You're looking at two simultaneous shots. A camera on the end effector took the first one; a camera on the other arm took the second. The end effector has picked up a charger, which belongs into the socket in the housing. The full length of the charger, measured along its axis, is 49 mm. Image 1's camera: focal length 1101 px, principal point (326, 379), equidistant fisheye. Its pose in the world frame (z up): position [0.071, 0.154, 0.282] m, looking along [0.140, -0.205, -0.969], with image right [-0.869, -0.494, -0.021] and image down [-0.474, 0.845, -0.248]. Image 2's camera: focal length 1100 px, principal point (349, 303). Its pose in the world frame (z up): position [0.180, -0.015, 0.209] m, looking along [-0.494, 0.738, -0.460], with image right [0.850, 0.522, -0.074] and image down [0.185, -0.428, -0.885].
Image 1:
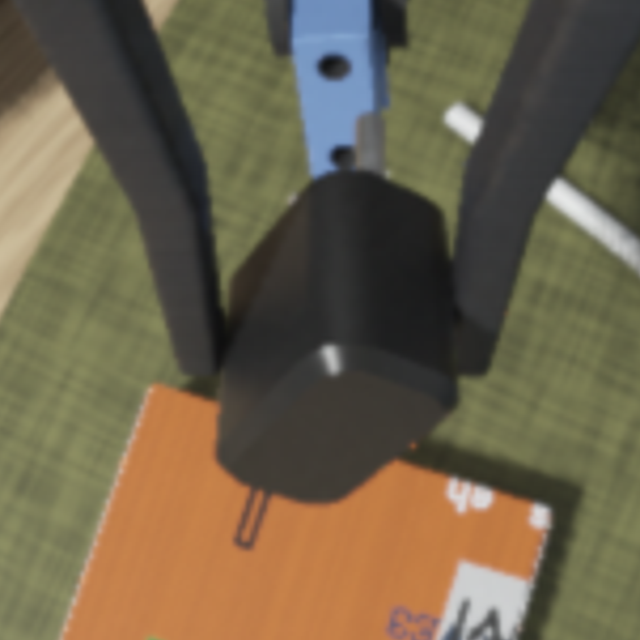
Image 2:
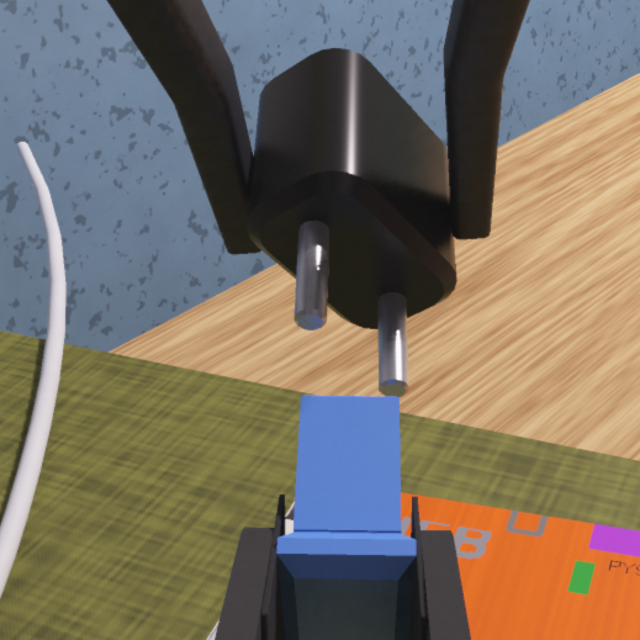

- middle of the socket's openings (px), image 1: (339, 113)
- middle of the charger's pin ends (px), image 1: (334, 161)
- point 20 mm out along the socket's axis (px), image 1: (338, 201)
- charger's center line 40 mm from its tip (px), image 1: (332, 381)
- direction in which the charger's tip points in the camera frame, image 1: [0.01, -0.81, 0.59]
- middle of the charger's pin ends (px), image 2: (353, 358)
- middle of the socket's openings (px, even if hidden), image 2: (350, 464)
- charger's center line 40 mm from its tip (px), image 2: (355, 162)
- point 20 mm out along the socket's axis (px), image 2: (352, 344)
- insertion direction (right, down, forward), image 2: [-0.02, 0.75, -0.66]
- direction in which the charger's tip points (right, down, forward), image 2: [-0.01, 0.76, -0.65]
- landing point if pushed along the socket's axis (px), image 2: (351, 449)
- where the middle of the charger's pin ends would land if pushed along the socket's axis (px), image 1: (336, 97)

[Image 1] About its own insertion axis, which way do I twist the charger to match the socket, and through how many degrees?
Counterclockwise, through 37 degrees.

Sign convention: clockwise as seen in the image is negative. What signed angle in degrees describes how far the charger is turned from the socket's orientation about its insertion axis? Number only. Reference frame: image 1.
-37

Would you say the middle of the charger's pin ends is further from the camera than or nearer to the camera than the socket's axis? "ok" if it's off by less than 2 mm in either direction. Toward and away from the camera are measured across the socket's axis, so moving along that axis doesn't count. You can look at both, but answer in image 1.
nearer

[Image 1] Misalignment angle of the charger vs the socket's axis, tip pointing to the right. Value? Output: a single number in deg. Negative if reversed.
-1

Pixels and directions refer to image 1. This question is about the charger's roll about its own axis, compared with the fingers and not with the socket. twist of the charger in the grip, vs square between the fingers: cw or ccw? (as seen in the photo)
cw

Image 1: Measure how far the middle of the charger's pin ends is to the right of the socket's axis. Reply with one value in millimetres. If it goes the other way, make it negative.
-0.6

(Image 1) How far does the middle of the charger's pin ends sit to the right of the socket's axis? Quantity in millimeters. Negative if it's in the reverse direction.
-0.6

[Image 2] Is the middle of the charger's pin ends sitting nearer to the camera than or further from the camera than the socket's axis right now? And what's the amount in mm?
nearer, 3.4 mm

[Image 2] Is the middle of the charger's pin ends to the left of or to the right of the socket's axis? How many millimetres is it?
right, 0.2 mm

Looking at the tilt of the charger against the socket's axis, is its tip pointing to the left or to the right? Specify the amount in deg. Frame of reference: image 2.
right, 1 deg
